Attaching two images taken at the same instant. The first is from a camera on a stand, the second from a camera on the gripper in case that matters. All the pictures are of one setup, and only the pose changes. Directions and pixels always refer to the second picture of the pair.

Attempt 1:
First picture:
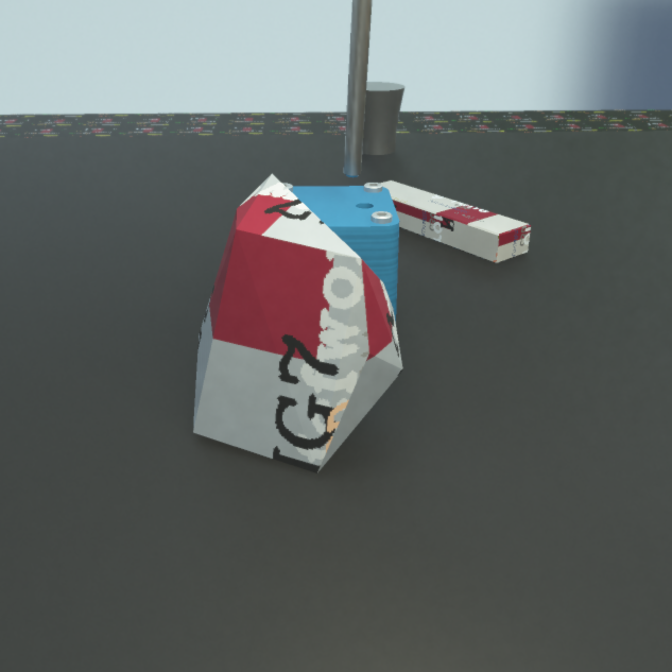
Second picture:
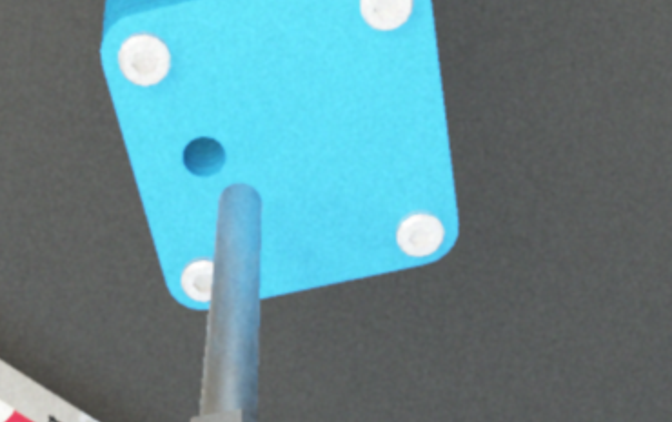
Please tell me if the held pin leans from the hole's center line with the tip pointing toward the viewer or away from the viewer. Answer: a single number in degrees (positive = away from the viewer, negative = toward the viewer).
4
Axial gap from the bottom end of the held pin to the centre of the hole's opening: 9.3 mm

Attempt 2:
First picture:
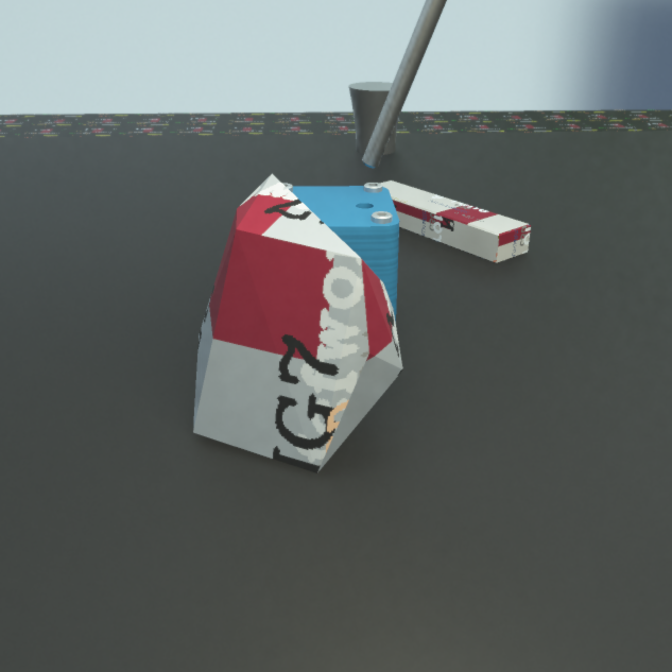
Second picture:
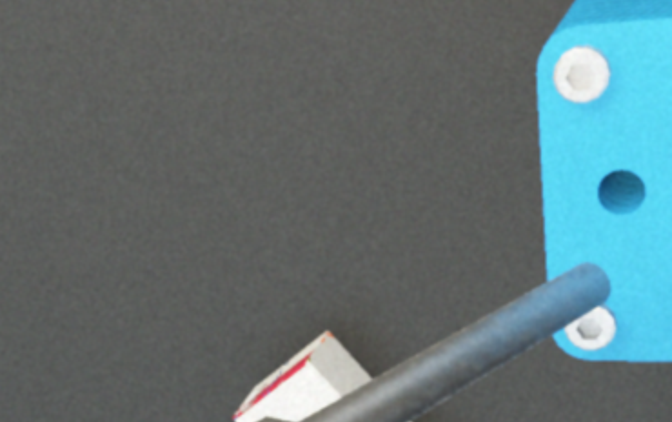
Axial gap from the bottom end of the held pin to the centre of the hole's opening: 11.4 mm

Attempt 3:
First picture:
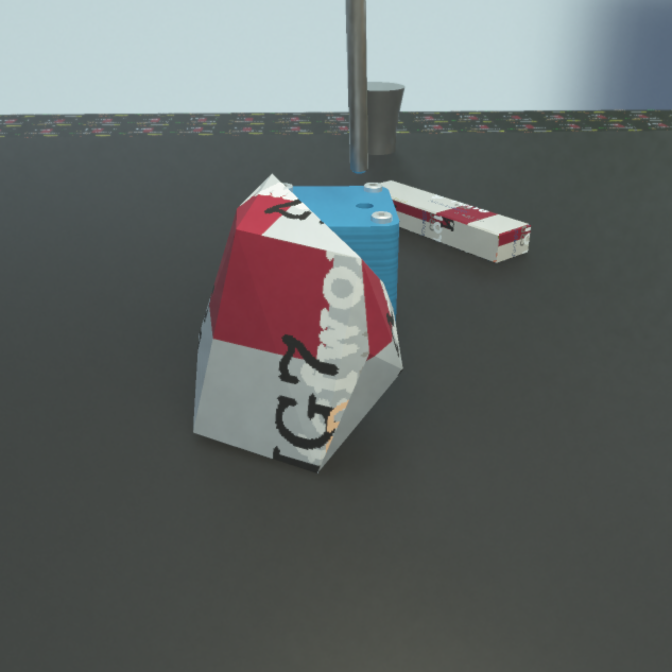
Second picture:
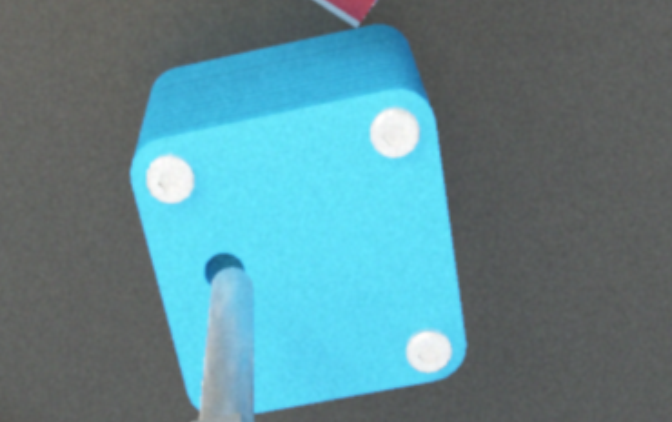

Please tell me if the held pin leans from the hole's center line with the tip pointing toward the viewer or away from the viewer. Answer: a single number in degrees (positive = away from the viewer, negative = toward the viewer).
7
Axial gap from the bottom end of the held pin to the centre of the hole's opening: 12.0 mm

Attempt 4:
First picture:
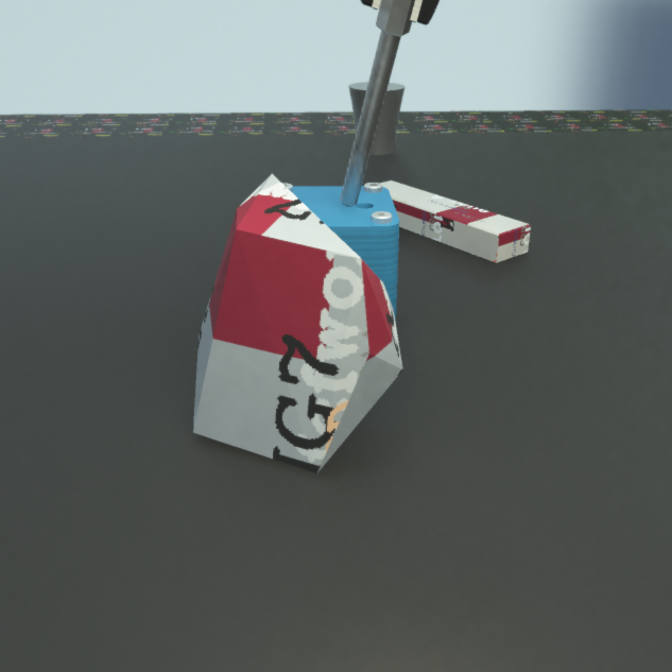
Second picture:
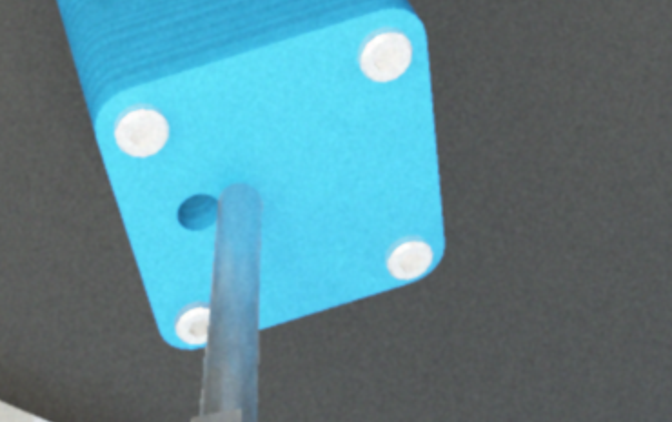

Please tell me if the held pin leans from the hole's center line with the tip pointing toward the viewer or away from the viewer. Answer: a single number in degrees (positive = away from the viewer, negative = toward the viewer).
16
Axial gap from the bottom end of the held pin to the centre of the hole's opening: 1.1 mm

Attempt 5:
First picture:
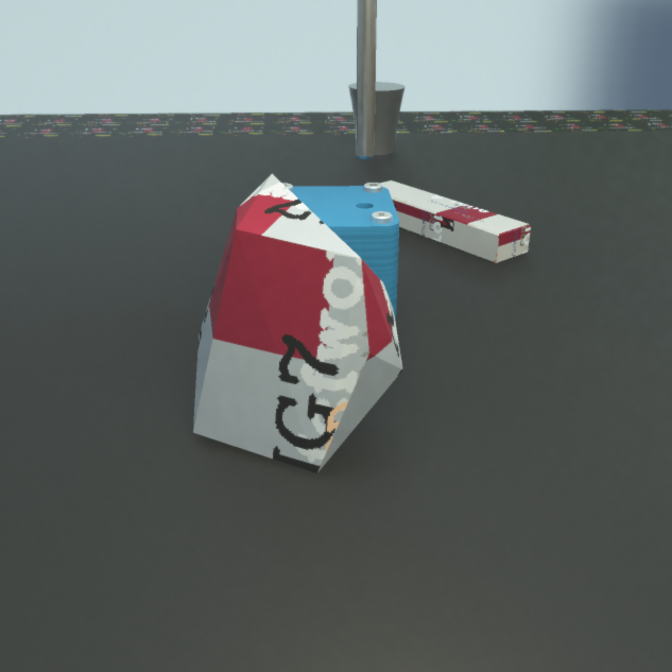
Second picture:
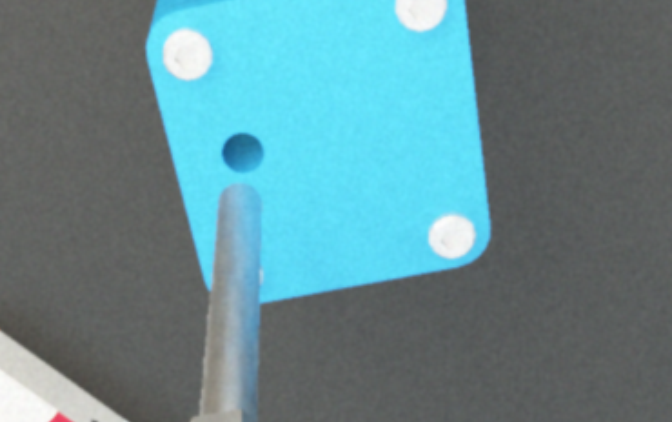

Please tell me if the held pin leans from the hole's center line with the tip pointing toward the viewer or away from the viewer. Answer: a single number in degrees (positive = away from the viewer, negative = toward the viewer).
0
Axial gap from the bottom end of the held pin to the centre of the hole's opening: 15.7 mm

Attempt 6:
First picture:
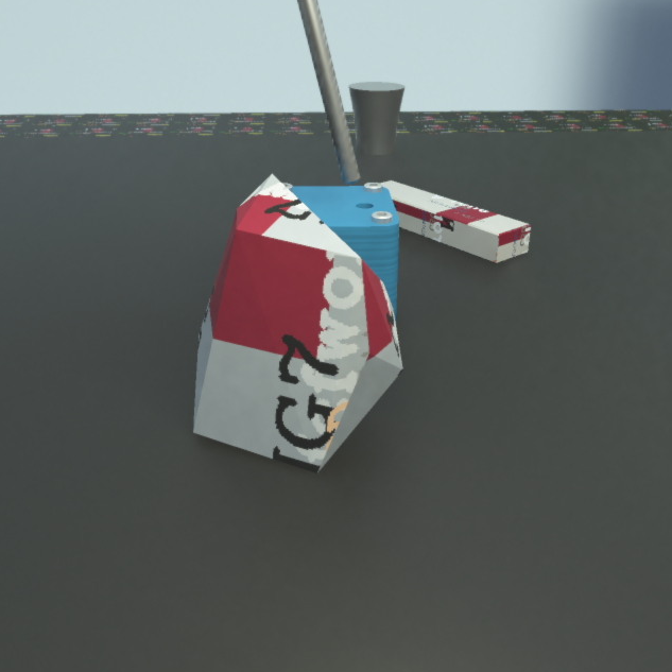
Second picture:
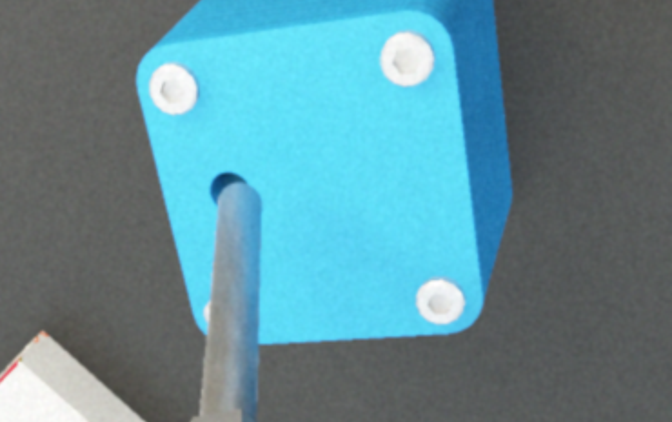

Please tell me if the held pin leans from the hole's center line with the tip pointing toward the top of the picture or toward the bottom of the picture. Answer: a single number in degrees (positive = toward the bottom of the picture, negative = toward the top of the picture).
0
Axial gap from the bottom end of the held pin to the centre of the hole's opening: 8.3 mm
